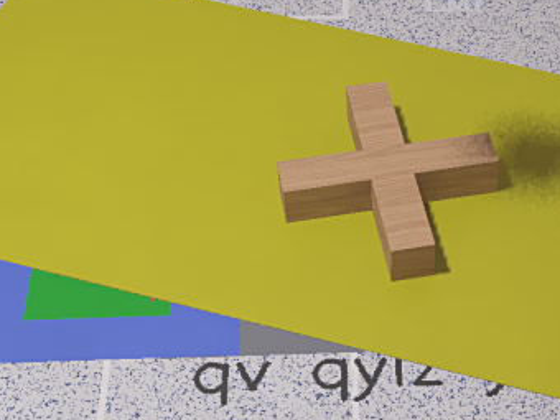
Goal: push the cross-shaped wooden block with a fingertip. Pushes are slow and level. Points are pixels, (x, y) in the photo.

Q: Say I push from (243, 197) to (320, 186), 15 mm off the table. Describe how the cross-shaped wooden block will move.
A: It slides along with almost no turn.
